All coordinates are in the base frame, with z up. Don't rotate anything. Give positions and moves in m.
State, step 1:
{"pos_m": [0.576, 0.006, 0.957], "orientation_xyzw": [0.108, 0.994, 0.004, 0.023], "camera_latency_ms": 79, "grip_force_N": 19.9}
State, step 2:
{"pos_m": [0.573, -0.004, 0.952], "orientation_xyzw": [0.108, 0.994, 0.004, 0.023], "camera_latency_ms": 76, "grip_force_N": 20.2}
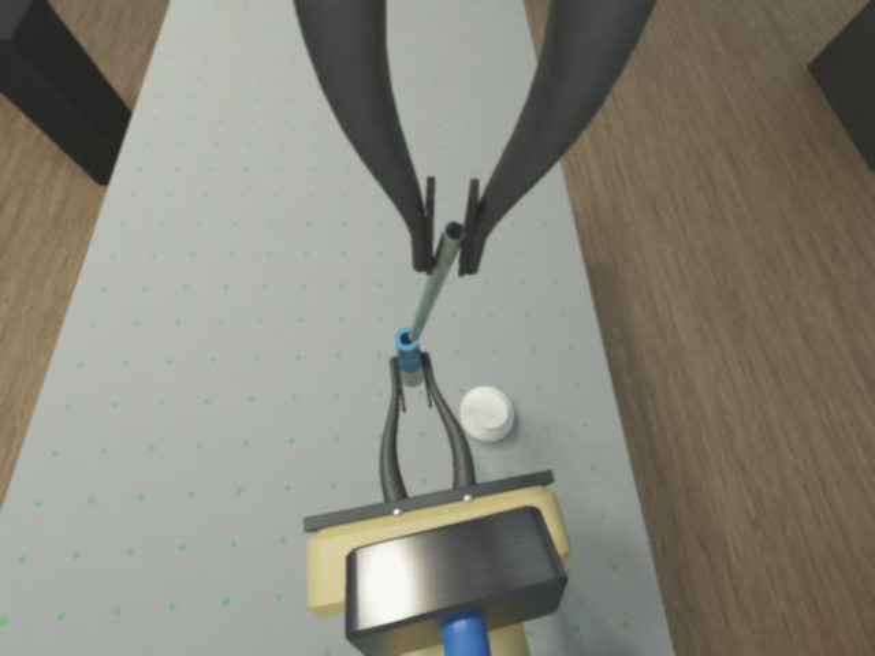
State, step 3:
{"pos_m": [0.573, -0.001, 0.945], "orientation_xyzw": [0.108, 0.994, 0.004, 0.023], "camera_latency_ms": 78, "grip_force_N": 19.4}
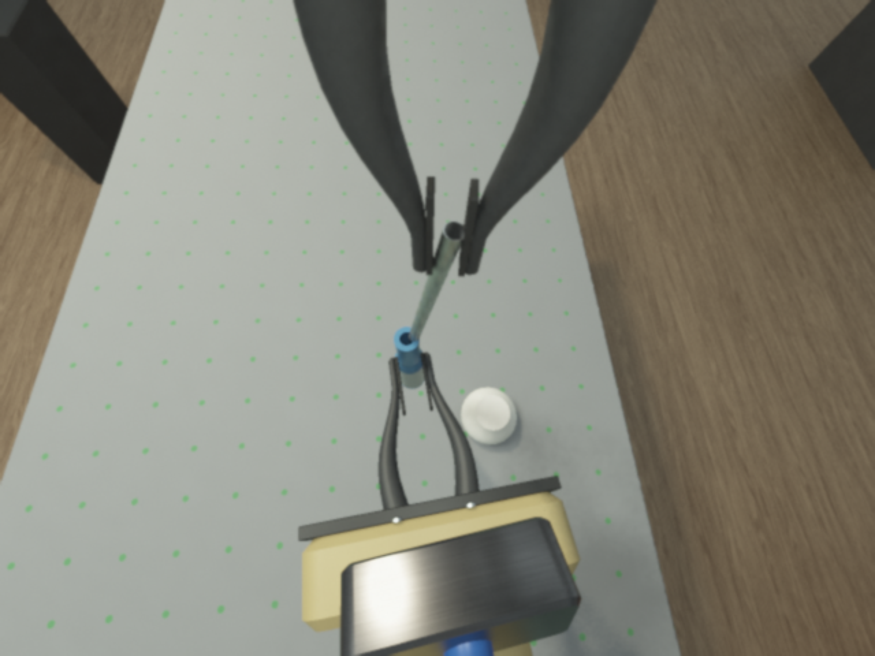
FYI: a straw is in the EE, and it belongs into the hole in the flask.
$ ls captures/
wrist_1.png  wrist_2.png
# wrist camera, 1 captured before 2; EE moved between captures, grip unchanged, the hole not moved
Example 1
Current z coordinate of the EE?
0.945
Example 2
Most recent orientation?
[0.108, 0.994, 0.004, 0.023]
